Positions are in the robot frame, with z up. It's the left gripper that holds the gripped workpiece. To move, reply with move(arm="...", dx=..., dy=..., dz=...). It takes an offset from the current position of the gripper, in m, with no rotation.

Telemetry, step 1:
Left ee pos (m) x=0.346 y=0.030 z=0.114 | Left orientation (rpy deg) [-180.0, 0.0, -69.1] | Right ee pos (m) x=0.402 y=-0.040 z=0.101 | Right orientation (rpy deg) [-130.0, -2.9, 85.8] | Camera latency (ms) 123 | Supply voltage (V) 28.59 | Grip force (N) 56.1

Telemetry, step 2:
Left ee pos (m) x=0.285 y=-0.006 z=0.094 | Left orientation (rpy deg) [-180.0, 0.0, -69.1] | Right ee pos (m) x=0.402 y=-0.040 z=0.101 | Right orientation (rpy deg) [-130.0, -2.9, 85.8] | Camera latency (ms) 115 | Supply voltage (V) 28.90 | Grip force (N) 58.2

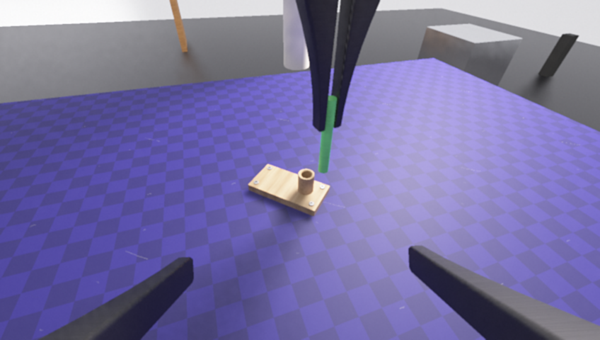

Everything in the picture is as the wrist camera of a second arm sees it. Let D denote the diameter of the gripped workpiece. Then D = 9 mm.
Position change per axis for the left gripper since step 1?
x=-0.061 y=-0.036 z=-0.020
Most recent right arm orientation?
[-130.0, -2.9, 85.8]
